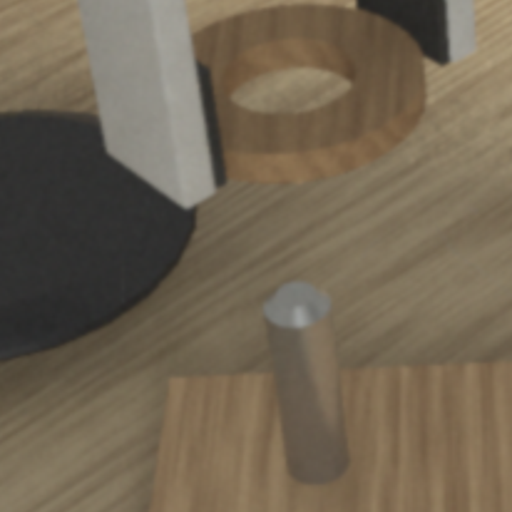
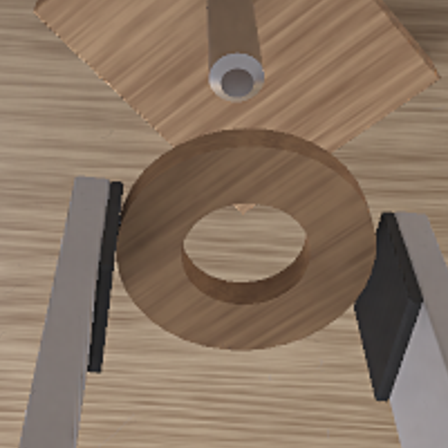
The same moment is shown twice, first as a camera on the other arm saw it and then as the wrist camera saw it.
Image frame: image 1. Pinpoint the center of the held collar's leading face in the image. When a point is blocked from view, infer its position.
(292, 105)
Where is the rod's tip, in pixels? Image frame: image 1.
(295, 294)
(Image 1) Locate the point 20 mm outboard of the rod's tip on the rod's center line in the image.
(280, 183)
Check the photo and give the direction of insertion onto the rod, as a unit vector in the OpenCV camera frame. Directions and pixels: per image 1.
[0.06, 0.79, 0.61]
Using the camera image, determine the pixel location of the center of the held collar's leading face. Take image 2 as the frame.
(243, 234)
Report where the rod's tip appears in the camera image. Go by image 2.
(237, 83)
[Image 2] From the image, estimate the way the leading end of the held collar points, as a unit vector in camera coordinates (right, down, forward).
[-0.01, -0.48, 0.88]
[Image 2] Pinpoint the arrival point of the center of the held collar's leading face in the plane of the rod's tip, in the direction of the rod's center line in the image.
(233, 108)
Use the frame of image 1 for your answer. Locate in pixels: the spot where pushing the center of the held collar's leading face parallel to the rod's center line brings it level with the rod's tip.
(318, 310)
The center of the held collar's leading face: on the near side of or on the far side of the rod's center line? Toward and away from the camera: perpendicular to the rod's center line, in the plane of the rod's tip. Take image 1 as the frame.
near side
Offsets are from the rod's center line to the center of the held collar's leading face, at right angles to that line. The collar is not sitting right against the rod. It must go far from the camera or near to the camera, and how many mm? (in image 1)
Far from the camera, by 4.2 mm.
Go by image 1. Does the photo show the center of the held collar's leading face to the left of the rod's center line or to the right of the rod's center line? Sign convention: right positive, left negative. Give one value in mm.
3.0
